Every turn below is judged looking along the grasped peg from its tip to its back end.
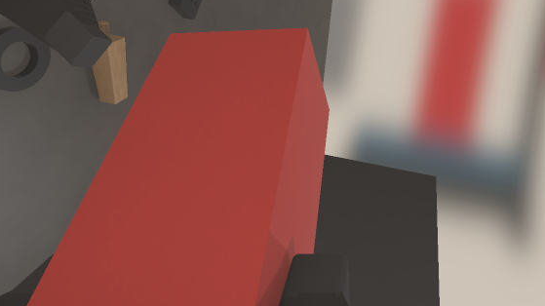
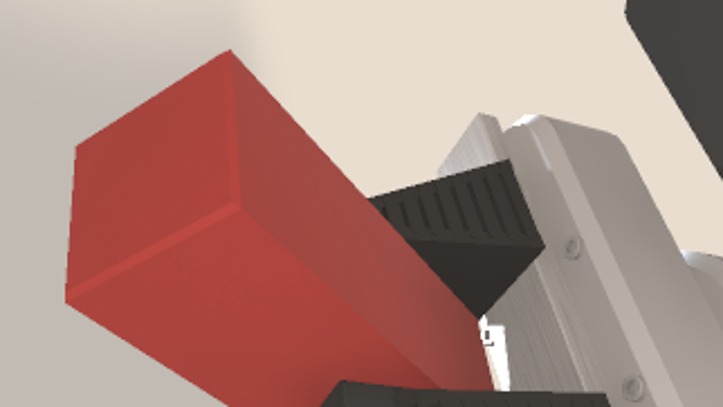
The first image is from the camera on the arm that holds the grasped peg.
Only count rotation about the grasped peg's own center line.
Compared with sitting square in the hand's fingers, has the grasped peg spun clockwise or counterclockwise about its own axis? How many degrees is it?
clockwise, 3 degrees
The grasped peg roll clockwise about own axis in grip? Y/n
yes
